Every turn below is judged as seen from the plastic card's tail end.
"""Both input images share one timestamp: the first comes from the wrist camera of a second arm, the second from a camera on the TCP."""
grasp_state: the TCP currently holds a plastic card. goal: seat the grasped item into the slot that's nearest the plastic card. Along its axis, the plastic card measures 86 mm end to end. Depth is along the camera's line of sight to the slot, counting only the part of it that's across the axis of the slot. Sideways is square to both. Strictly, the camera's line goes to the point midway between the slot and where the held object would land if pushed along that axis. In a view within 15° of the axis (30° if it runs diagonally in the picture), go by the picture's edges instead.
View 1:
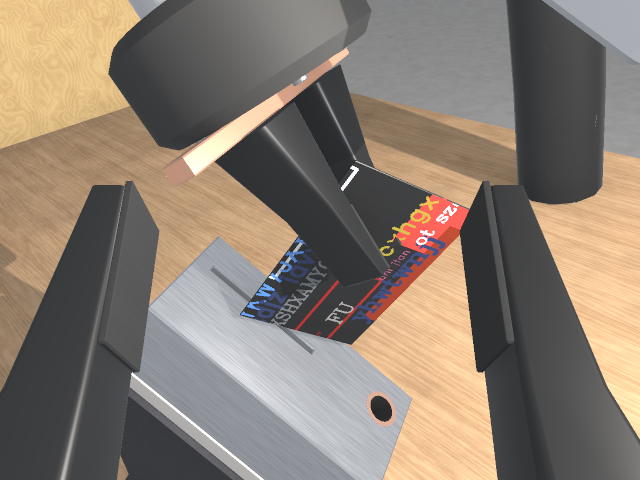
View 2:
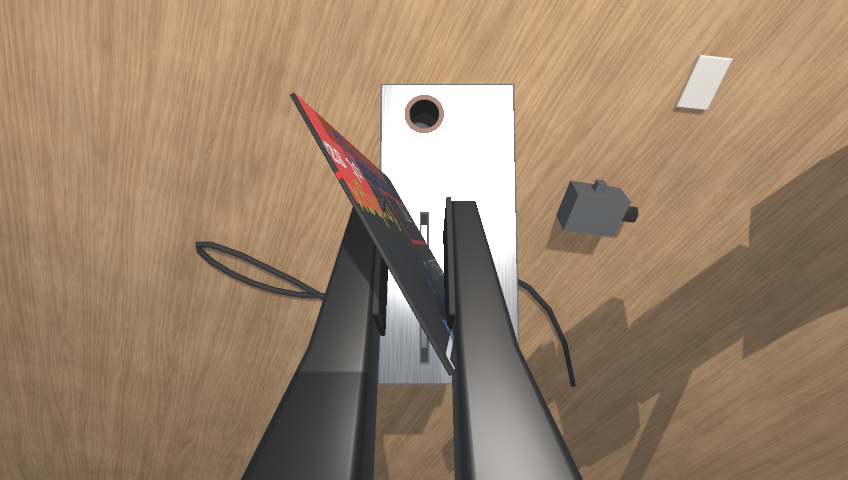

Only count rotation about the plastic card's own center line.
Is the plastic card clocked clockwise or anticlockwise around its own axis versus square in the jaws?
anticlockwise
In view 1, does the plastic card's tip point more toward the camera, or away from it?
away
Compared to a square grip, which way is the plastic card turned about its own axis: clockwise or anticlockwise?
anticlockwise
